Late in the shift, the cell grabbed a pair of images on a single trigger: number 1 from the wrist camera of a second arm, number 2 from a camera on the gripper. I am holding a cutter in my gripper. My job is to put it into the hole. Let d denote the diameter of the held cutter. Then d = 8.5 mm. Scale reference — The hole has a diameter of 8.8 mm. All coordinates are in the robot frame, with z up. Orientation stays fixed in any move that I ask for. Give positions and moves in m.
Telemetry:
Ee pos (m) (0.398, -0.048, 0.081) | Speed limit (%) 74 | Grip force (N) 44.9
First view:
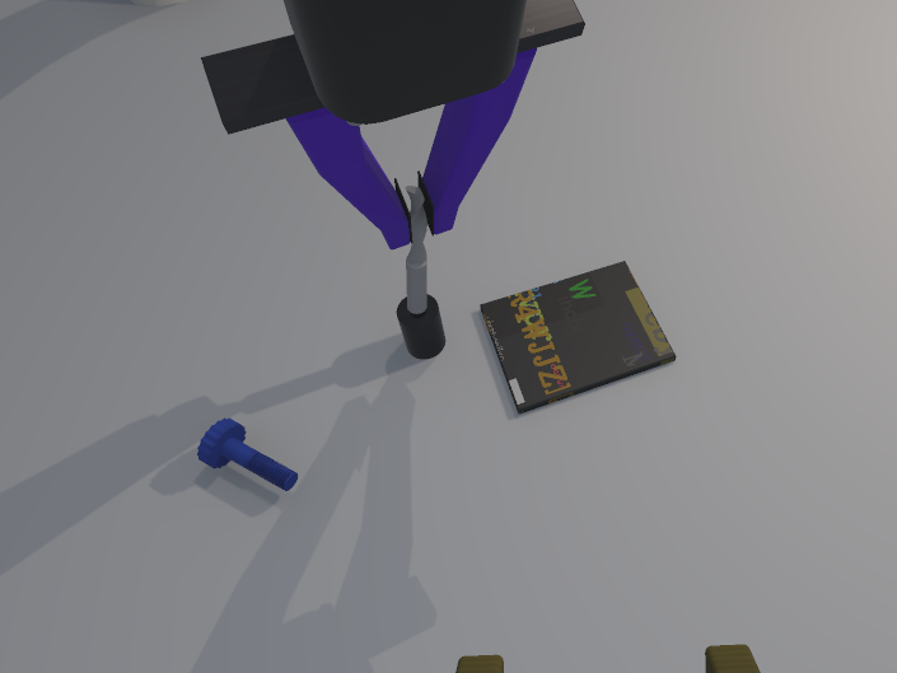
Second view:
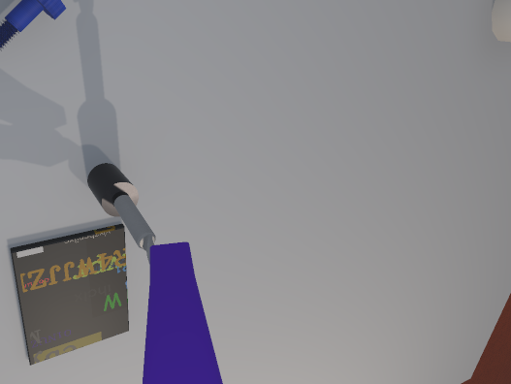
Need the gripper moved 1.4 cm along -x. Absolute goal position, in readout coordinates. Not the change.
(0.384, -0.048, 0.081)
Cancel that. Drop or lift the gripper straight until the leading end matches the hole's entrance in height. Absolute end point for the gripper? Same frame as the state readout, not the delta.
(0.398, -0.048, 0.079)
